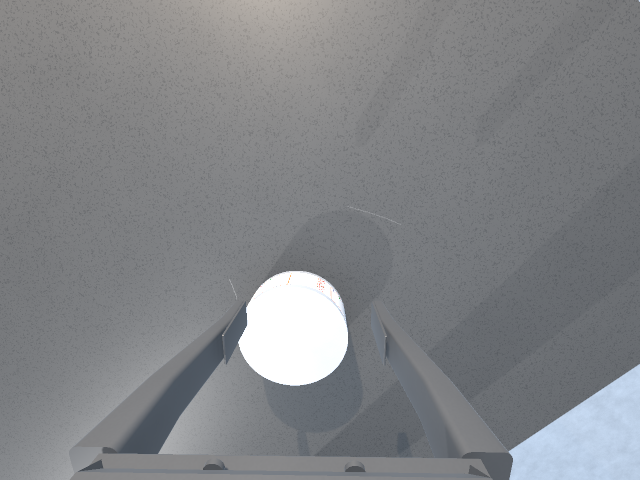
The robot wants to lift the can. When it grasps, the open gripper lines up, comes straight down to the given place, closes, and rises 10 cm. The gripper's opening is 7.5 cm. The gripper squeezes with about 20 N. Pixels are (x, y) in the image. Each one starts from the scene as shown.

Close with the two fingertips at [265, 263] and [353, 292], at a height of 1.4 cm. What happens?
A finger catches its edge, and pushes it aside.

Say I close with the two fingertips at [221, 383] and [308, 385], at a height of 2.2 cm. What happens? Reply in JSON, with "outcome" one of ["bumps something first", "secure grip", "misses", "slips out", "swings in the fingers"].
{"outcome": "misses"}
